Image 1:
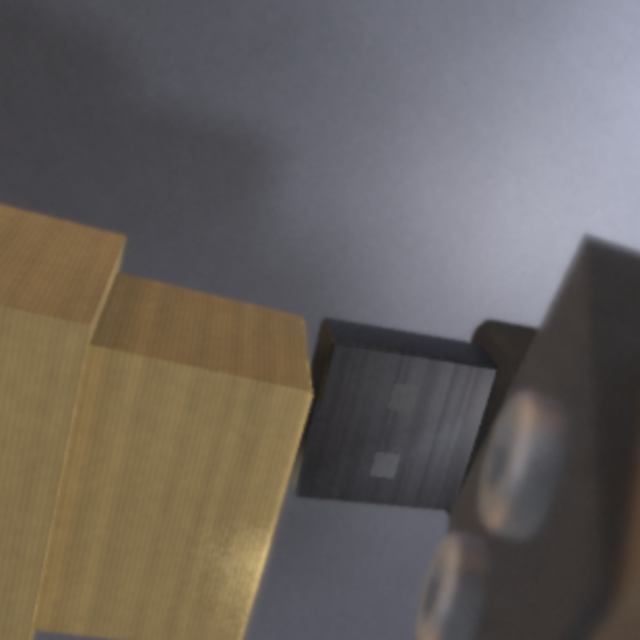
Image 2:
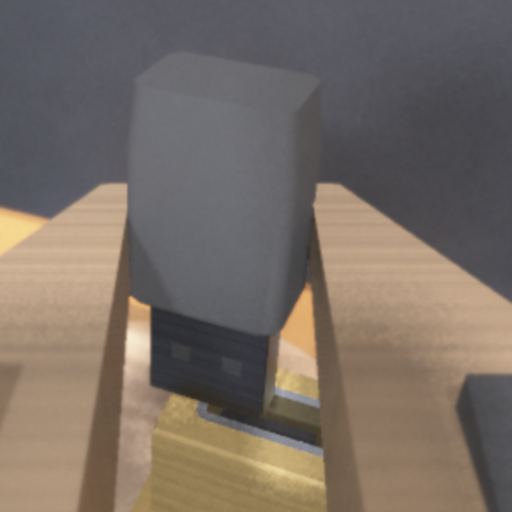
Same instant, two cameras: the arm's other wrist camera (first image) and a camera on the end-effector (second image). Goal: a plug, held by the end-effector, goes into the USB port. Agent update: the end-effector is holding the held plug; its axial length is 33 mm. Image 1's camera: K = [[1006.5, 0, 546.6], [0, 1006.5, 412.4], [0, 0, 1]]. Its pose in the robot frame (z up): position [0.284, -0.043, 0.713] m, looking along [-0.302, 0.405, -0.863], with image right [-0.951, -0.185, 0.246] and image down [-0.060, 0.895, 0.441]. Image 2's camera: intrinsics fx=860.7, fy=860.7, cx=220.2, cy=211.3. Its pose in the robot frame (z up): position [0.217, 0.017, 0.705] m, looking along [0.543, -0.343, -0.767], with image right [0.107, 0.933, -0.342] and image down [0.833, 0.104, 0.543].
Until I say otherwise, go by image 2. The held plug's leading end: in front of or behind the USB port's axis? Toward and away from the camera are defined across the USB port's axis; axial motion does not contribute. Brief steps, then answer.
Image 2: tip at (211, 390), USB port at (271, 412)
Image 1: tip at (307, 407), USB port at (273, 480)
Let g be the gap along the axis, d the offset away from image 2's camera, and s the offset to the right in image 2
s ≈ -6.1 mm
In image 2 it looks 1.4 mm out along the axis: 0.66 g + 0.75 d + 0.04 s = 1.4
In image 1 it looks 1.2 mm out along the axis: 0.99 g - 0.09 d - 0.09 s = 1.2
Solving: g = 0.8 mm, d = 1.5 mm
Final answer: Behind
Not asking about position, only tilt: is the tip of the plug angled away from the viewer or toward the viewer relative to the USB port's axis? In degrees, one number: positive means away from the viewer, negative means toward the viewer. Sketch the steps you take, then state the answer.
If it were straight, the plug would be seen about 42° from end-on
It's seen about 48° from end-on
Its back end leans 48 - 42 = 6° away from the viewer, so its tip points toward the viewer
Final answer: -6
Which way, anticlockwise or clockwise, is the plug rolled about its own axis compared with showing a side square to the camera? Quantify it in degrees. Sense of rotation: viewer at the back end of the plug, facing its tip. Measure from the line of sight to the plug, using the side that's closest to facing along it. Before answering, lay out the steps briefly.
Across its tip, its midline runs from (157, 373) to (268, 407)
Square to the camera, that would run from (152, 386) to (271, 393)
So it's rolled about 20° clockwise
Final answer: 20° clockwise
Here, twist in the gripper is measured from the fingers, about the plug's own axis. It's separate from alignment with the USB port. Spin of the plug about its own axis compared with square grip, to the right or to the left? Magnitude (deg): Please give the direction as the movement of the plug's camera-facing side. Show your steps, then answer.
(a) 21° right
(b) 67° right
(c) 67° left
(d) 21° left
Across its tip, its midline runs from (157, 373) to (268, 407)
Square in the fingers, that would run from (152, 388) to (271, 392)
So it's rolled about 21° to the left
Final answer: d
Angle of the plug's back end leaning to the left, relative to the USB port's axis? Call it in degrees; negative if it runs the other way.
0
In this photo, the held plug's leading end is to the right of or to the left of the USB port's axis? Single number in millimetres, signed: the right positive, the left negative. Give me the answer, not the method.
-6.1
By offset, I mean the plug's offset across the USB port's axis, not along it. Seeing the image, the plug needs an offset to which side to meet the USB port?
The right
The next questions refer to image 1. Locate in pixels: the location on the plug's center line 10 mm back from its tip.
(443, 424)
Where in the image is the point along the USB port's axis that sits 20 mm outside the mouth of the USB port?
(531, 526)
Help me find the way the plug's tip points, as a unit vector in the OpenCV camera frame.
[-0.89, -0.13, -0.44]
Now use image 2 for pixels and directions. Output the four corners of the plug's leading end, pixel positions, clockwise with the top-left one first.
(166, 360), (275, 392), (261, 421), (148, 387)
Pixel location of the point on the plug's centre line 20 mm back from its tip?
(221, 219)
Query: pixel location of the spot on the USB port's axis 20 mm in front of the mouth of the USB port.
(289, 257)
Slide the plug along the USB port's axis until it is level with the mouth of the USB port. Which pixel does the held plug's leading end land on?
(211, 395)
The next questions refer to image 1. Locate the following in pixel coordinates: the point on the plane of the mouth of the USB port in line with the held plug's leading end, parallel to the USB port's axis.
(295, 404)
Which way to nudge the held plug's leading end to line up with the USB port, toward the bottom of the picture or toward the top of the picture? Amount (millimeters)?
5.5 mm down
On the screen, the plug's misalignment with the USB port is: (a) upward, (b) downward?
(a) upward
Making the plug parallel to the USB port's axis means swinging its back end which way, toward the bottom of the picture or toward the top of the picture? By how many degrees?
4° down
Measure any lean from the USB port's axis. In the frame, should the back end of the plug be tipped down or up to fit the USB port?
down
